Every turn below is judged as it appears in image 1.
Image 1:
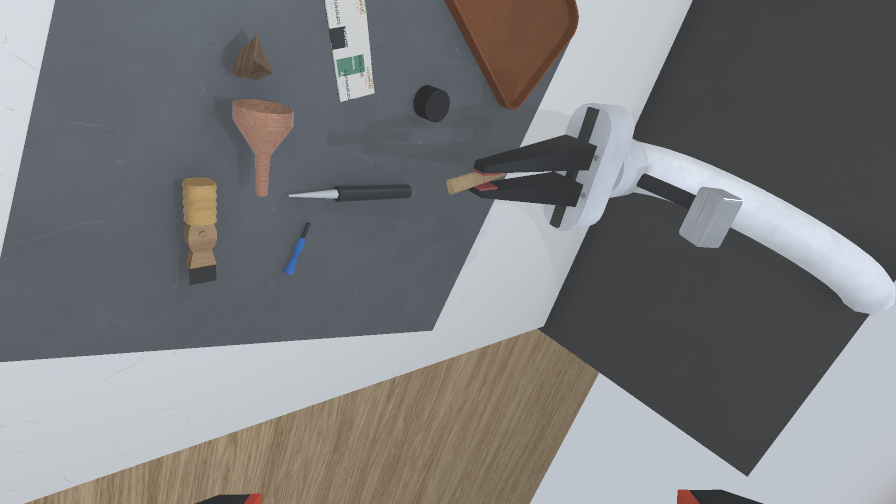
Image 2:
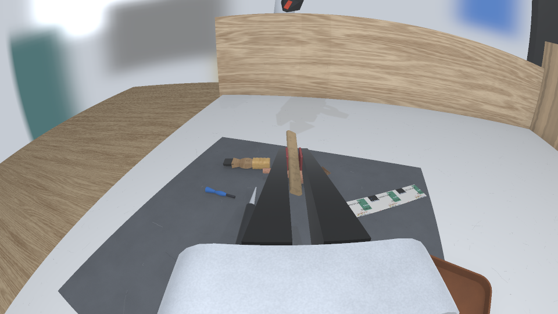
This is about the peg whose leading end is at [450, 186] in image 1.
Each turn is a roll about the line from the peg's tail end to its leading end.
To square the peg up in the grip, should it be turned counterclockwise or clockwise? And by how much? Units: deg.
Clockwise, 28.5°
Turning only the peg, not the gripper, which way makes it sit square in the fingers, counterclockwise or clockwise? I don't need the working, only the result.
Clockwise
